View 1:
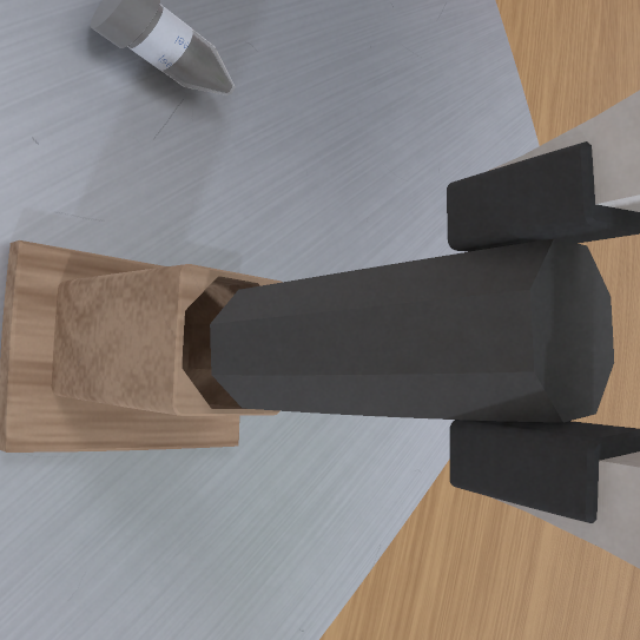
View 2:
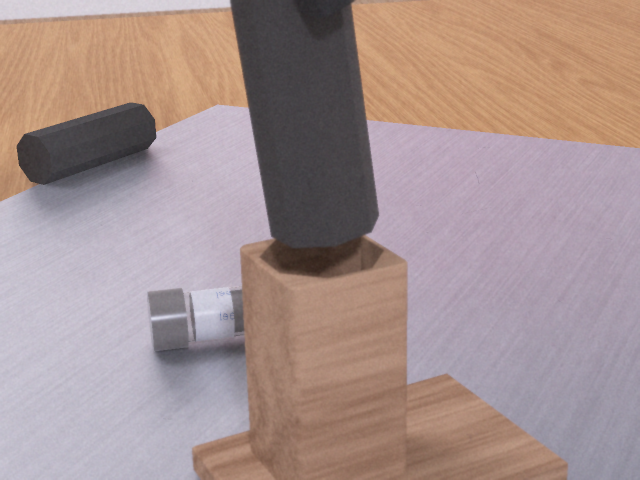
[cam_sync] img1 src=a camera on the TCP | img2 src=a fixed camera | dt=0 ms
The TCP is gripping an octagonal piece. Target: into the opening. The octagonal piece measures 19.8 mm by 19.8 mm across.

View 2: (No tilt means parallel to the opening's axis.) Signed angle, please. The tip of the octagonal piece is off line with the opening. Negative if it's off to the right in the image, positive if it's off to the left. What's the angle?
-7°
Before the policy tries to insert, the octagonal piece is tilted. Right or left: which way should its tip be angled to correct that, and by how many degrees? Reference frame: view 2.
Left, 7 degrees
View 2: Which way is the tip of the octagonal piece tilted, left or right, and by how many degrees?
Right, 7 degrees
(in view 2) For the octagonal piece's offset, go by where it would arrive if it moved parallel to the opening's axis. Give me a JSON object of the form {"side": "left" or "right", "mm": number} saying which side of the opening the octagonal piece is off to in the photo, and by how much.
{"side": "right", "mm": 0.8}
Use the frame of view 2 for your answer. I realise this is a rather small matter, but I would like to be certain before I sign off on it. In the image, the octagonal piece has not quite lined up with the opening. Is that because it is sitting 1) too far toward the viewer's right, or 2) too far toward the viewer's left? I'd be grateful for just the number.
1
